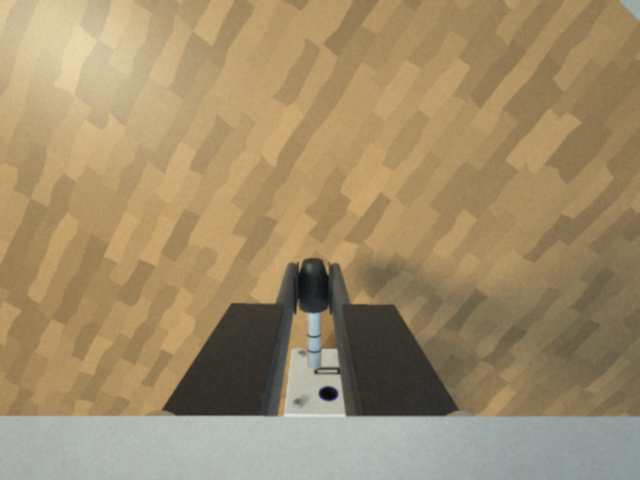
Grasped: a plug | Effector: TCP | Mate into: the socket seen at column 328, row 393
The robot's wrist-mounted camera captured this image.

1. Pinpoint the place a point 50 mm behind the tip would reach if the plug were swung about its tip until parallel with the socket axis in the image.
x=315, y=264

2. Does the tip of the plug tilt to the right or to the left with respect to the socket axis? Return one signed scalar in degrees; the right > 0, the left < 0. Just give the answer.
1

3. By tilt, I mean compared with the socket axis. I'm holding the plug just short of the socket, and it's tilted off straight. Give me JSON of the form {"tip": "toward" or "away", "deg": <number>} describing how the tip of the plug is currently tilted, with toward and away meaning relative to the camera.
{"tip": "toward", "deg": 2}

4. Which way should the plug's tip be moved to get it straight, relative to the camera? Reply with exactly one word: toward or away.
away

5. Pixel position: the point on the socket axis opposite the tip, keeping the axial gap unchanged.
x=328, y=380

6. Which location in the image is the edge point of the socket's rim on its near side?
x=328, y=399

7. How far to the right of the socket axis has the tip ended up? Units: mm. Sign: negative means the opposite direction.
-6.5

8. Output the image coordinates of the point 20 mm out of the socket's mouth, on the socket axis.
x=329, y=354

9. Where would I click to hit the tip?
x=314, y=366

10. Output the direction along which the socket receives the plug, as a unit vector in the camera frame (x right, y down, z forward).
[-0.02, 0.96, 0.28]

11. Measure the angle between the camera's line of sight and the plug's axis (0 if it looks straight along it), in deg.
54°

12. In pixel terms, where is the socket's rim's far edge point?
x=328, y=387

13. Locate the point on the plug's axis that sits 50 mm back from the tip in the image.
x=312, y=262

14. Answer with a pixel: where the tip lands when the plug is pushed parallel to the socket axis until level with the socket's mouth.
x=314, y=378

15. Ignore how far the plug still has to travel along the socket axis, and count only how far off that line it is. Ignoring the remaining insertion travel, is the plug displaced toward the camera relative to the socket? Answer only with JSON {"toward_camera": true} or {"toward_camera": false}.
{"toward_camera": false}

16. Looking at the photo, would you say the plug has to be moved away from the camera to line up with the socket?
No
